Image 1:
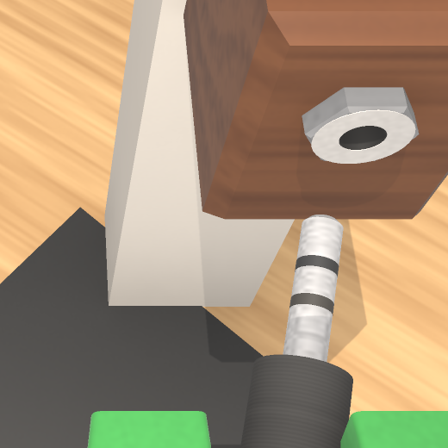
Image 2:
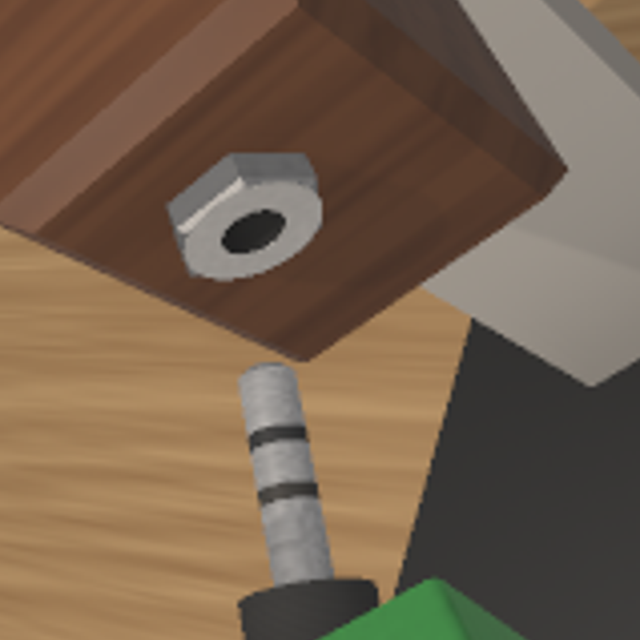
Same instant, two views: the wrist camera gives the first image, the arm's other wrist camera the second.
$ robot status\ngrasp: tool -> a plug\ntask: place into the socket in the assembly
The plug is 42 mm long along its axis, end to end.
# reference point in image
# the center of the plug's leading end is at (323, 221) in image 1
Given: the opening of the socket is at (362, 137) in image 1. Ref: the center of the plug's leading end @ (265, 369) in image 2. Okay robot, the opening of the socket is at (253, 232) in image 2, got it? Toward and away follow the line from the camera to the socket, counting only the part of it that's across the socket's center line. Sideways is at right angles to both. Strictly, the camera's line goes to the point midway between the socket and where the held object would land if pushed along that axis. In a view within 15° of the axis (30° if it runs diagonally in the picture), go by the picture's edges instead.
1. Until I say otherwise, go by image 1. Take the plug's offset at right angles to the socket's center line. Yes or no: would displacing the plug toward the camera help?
Yes

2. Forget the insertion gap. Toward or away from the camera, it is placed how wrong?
Too far away from the camera
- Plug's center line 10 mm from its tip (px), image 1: (308, 327)
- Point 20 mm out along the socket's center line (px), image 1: (404, 352)
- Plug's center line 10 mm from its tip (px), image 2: (294, 527)
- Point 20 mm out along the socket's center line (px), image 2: (380, 511)
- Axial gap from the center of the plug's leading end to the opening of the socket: 7.1 mm
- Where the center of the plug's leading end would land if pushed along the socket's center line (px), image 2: (226, 280)
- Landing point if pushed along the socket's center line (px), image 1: (311, 151)

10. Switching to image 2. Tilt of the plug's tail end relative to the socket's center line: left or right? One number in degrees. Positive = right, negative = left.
-12

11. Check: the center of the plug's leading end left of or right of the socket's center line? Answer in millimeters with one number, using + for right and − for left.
-2.7

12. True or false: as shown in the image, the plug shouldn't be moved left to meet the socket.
True
